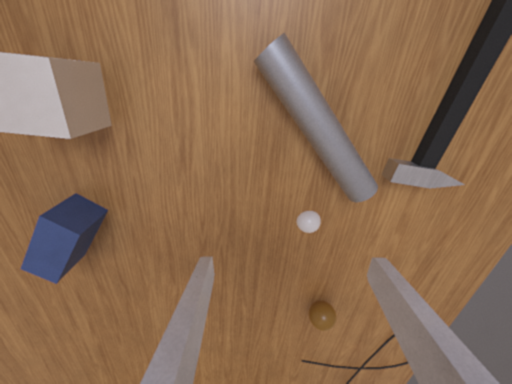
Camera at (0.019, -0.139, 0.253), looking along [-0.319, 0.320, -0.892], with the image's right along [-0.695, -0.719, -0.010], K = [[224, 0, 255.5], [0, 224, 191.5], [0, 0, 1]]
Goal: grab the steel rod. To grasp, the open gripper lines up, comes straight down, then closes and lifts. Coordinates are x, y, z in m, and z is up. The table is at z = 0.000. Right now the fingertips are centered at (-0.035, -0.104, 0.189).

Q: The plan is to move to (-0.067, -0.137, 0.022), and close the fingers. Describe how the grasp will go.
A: A finger hits the steel rod on the way in.

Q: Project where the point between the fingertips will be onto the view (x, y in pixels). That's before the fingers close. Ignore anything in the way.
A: (314, 147)

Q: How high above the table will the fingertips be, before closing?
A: 0.022 m
